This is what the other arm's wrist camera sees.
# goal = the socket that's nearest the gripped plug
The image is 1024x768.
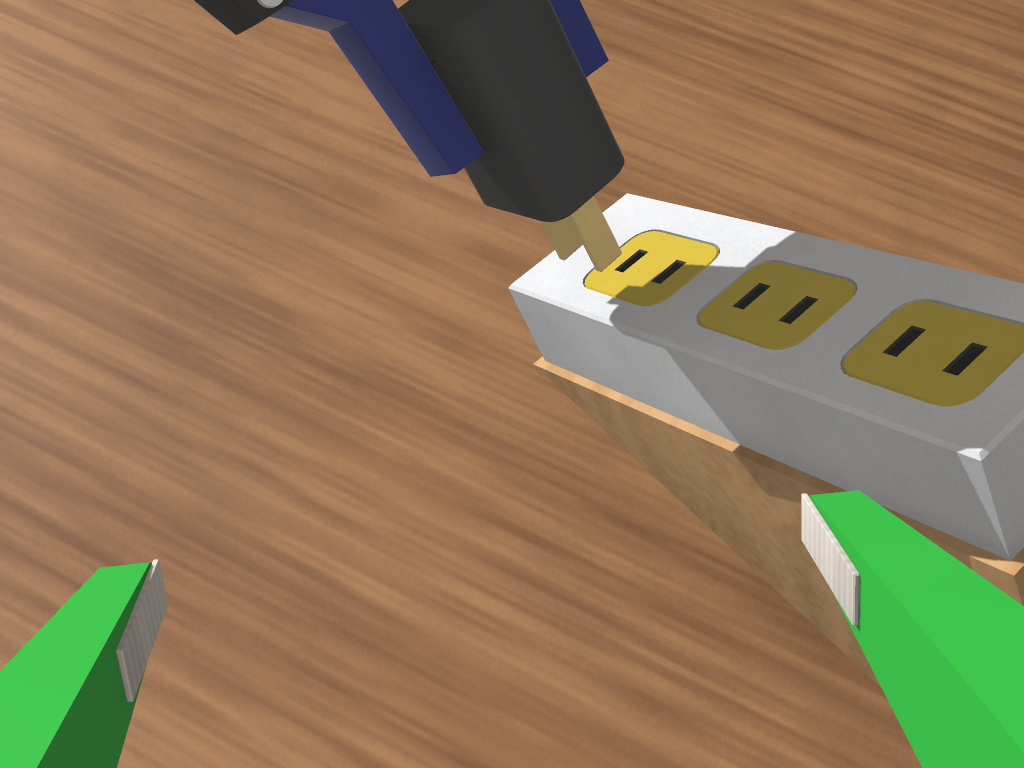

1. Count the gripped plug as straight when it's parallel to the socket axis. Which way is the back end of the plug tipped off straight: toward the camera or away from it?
The back end is tipped toward the camera.
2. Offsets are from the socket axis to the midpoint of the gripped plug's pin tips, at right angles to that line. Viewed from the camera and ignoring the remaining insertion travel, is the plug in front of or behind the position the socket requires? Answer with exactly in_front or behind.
in_front
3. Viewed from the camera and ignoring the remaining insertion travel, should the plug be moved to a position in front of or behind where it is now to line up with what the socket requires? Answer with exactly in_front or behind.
behind
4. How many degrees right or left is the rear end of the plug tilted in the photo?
2° left.
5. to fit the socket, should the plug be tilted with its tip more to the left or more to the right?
left
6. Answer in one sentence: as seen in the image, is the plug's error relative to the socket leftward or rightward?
Its error is leftward.
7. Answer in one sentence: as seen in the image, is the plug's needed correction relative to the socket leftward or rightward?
Its needed correction is rightward.
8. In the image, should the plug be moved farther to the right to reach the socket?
Yes
